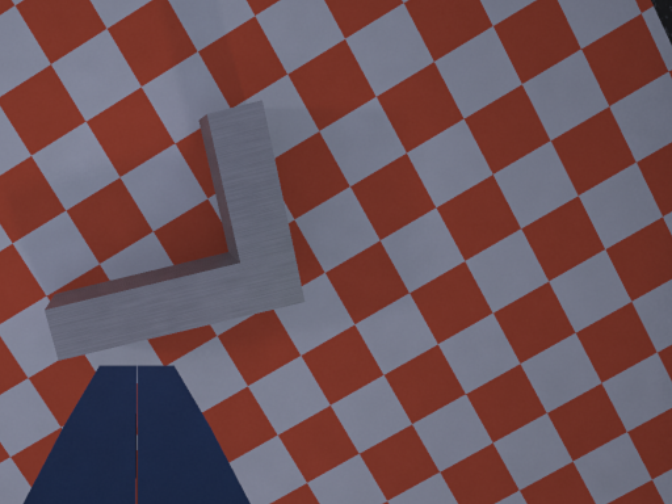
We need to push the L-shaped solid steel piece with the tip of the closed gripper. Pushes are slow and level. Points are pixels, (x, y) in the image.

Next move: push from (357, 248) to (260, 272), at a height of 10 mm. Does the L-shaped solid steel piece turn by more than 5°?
Yes.
